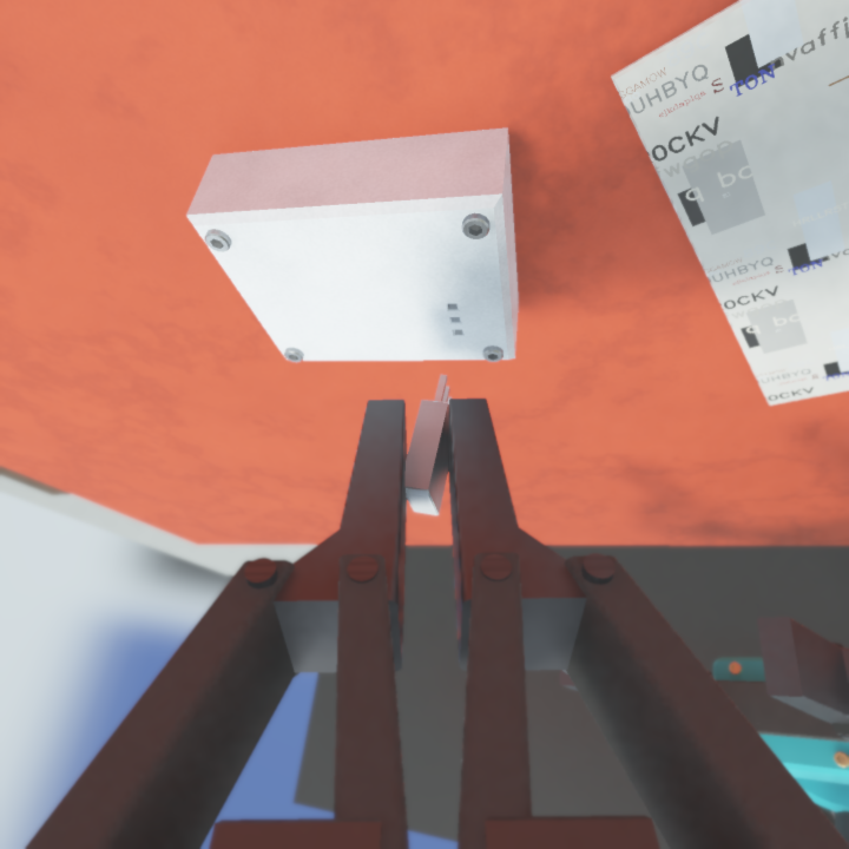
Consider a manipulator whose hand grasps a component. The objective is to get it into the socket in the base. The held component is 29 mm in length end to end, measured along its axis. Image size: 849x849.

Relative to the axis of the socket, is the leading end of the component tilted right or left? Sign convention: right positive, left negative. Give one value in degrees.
5

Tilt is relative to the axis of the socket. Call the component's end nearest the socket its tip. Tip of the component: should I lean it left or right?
Left.

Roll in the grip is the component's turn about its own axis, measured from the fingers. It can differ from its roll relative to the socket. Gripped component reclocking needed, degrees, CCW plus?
-9°

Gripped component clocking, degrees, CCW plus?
+9°

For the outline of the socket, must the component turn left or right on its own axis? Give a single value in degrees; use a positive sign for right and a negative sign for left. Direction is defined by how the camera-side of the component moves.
-2

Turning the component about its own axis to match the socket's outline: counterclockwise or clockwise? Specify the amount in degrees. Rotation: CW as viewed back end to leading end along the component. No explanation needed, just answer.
Counterclockwise, 2°

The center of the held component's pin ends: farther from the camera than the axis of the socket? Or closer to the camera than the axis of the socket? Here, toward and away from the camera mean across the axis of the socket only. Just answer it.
Farther

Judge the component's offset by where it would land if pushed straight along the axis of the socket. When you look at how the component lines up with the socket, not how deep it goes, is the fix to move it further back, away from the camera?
No
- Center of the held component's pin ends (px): (446, 387)
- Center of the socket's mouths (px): (455, 320)
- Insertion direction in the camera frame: [0.12, -0.88, 0.45]
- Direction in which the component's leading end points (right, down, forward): [0.22, -0.88, 0.42]
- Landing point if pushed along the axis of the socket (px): (454, 324)
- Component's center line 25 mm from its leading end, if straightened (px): (434, 485)
